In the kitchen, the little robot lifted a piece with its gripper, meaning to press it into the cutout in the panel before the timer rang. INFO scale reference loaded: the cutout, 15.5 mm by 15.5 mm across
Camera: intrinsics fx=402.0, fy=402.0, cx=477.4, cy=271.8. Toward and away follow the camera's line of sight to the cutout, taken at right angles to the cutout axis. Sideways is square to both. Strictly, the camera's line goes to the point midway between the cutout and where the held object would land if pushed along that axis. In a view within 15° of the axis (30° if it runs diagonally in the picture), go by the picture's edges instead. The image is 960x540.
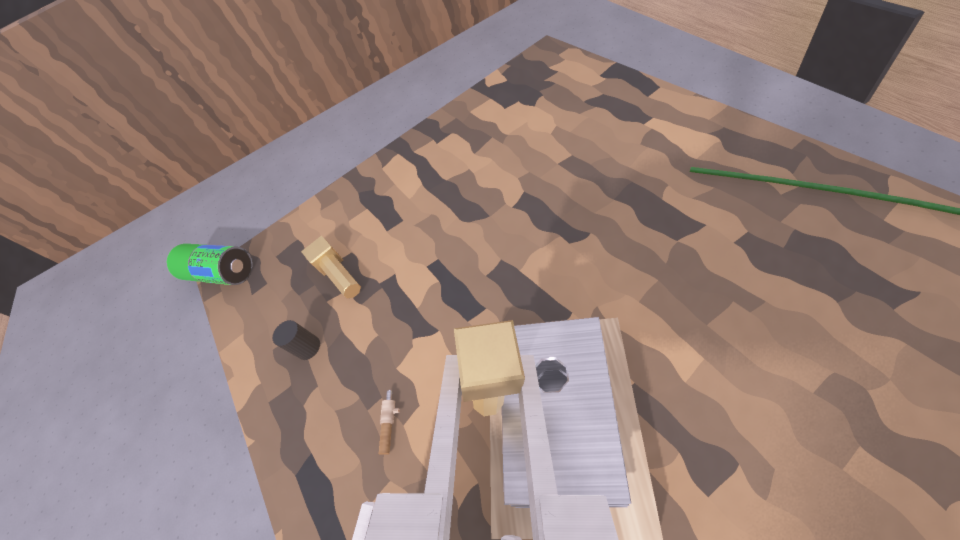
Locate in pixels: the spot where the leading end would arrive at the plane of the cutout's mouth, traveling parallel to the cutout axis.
[493, 406]

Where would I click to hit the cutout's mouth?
[550, 374]

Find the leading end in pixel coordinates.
[487, 400]

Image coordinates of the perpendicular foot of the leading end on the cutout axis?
[547, 367]

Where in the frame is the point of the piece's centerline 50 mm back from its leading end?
[488, 362]

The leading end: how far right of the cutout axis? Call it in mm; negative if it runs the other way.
-31.1

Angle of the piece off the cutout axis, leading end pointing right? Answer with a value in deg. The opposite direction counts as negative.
-12

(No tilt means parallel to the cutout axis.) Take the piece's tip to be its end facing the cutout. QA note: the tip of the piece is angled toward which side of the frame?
Left

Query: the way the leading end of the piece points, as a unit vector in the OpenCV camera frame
[0.02, 0.53, 0.85]

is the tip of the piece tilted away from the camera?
yes

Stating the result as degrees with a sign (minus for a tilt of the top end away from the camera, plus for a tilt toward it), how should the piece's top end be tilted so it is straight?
-7°

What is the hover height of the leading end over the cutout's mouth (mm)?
11.1 mm
